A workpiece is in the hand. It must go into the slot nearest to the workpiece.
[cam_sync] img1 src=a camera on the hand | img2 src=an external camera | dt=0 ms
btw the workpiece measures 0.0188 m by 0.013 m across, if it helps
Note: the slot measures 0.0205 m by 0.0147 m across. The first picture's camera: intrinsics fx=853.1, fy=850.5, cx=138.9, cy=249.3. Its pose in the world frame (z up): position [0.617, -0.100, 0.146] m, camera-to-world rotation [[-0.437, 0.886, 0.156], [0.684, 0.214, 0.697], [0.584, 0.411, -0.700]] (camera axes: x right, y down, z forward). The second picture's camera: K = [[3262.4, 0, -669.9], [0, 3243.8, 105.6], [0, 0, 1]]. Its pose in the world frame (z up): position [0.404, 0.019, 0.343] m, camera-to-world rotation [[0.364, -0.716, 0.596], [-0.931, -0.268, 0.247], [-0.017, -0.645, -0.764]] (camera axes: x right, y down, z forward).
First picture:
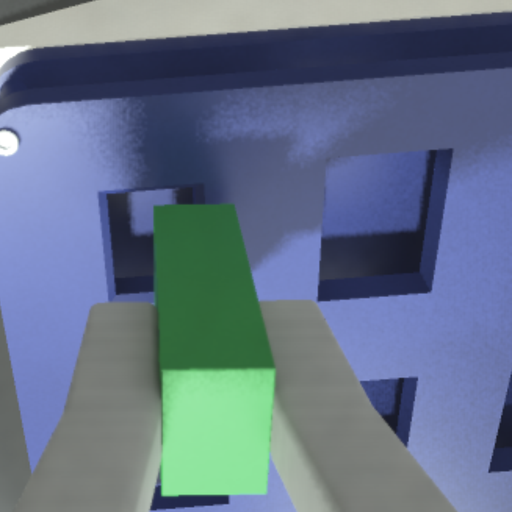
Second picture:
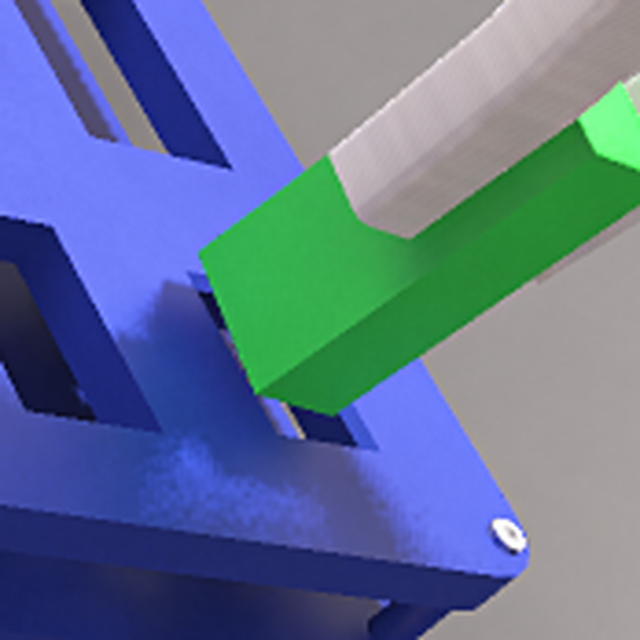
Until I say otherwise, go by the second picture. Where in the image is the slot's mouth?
(282, 360)

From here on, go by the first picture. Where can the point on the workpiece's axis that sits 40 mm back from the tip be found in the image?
(212, 403)

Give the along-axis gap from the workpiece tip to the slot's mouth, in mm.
3.1 mm

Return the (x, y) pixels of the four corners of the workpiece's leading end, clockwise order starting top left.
(153, 204), (234, 203), (230, 303), (154, 304)

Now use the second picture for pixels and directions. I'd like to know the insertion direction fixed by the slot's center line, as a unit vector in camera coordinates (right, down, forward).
[-0.51, 0.66, 0.56]

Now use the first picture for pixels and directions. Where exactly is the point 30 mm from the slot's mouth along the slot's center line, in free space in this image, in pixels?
(169, 362)

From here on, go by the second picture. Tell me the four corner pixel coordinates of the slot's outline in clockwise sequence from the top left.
(198, 281), (284, 299), (368, 441), (280, 426)

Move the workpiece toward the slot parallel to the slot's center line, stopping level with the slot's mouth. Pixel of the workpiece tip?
(244, 351)

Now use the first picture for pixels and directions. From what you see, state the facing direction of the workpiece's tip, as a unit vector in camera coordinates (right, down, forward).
[0.00, -0.46, 0.89]

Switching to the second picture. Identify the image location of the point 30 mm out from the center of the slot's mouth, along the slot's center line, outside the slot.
(472, 187)

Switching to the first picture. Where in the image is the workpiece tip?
(193, 255)

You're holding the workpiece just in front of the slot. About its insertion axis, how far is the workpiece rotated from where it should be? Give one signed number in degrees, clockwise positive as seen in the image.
+3°

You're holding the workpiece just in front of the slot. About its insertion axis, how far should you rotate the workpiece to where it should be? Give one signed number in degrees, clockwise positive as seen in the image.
-3°

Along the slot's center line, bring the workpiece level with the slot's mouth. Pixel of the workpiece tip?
(191, 245)

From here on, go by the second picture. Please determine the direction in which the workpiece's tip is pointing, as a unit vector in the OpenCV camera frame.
[-0.57, 0.57, 0.59]

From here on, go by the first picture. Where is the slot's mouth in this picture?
(154, 247)

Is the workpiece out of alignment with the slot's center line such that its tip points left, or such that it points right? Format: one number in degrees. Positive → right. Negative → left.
+2

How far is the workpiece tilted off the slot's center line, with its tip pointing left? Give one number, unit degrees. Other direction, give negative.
-2

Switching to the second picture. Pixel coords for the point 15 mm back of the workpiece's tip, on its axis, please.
(366, 260)

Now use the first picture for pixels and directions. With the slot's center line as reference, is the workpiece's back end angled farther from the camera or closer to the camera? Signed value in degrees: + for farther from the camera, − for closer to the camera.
-6

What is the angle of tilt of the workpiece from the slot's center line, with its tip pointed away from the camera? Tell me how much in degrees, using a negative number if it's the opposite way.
+6

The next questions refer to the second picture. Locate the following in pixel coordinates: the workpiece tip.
(263, 334)
